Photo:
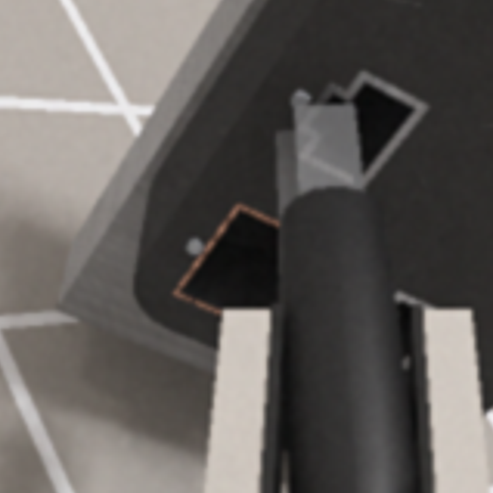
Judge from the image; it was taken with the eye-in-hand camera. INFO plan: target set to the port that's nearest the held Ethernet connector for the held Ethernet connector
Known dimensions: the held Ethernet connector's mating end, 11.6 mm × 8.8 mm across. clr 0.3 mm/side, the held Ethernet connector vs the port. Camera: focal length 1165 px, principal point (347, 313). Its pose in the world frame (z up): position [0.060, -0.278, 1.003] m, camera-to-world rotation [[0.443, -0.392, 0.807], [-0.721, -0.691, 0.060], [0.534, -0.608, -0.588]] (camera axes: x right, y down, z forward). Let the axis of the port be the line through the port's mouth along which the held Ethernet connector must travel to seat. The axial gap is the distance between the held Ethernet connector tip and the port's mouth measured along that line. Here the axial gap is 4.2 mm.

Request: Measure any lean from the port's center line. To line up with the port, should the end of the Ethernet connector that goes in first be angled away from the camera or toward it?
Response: away
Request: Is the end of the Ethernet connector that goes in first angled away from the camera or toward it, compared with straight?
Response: toward
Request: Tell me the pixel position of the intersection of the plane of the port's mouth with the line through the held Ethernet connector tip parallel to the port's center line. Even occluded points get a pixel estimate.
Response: (325, 124)
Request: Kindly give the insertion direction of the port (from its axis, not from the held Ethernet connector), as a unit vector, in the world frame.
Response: [0.85, 0.53, 0.00]
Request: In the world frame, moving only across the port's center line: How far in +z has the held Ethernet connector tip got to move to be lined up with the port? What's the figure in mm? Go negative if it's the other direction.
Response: +1.4
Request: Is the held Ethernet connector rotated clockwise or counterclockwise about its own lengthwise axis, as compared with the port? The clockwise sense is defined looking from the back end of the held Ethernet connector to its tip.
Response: counterclockwise
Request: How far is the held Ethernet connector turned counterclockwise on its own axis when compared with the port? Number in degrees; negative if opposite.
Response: +32
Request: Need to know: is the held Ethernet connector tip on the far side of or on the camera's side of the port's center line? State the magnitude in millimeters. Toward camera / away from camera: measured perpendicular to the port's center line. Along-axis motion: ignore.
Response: camera's side, 1.1 mm
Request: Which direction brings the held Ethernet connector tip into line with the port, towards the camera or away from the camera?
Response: away
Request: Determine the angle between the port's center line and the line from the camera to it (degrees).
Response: 36°
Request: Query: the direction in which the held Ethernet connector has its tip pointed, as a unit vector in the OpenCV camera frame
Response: [-0.06, -0.72, 0.69]
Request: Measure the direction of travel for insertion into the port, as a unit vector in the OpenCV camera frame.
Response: [-0.01, -0.70, 0.71]
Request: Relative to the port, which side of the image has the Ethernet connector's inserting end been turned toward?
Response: Left
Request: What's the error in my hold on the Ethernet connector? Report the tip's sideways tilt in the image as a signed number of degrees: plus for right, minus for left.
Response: -3°
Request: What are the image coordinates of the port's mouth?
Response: (362, 131)
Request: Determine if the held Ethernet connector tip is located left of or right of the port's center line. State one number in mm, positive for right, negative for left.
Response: -4.4
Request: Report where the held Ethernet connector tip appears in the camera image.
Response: (324, 145)
